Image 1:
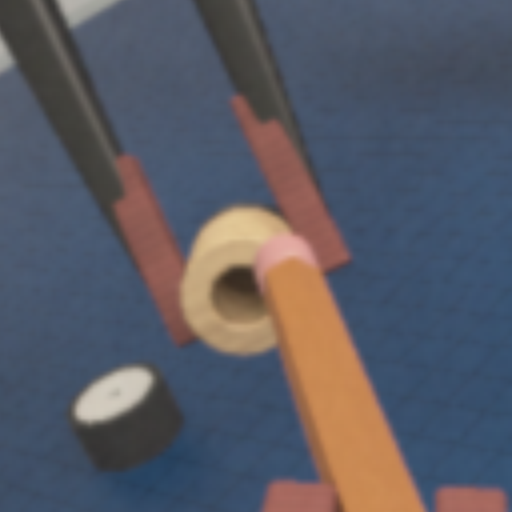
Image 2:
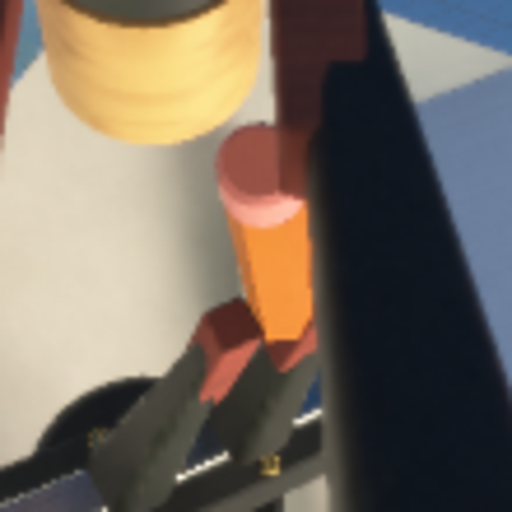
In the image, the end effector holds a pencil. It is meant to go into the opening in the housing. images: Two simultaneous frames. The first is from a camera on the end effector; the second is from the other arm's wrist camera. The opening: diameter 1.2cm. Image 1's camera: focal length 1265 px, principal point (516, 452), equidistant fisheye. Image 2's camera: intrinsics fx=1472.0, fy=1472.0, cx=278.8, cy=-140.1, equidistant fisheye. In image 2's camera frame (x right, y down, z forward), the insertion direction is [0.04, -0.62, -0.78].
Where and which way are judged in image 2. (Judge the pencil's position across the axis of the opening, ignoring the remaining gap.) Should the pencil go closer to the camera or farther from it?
Farther
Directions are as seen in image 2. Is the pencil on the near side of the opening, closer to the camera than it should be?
Yes
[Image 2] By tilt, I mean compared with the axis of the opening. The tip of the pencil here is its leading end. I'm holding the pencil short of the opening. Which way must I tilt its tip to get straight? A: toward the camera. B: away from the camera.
B
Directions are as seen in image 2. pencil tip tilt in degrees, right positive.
-4
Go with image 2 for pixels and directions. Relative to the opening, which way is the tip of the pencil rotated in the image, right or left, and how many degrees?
Left, 4 degrees
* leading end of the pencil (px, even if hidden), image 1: (282, 260)
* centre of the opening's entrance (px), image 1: (242, 296)
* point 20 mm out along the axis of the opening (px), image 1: (238, 330)
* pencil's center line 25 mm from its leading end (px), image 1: (304, 318)
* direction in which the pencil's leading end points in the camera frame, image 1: [-0.29, -0.49, 0.82]
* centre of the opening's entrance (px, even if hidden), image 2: (153, 51)
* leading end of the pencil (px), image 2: (259, 161)
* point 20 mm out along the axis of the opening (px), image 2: (158, 138)
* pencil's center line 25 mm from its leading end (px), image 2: (267, 218)
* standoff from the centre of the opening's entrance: 14.3 mm
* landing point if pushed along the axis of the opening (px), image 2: (263, 101)
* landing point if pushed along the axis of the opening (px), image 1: (283, 240)
